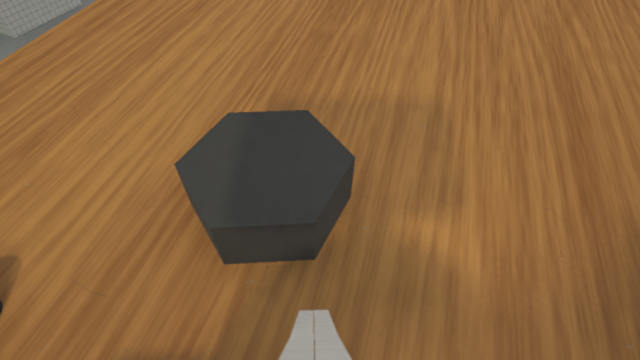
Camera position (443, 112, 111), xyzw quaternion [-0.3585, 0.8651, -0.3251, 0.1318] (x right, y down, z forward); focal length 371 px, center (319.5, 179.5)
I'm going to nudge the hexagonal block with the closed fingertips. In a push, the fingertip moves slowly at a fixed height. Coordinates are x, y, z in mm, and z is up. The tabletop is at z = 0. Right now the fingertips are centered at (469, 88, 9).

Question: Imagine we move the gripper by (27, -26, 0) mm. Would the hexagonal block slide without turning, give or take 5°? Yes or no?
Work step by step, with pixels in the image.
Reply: The push goes from (314, 329) to (312, 215).
In the image, it goes mostly up.
The center of mass is at (268, 181).
The push's line passes right of the center of mass.
Pushing up, right of the center of mass, turns it counterclockwise.
Answer: No
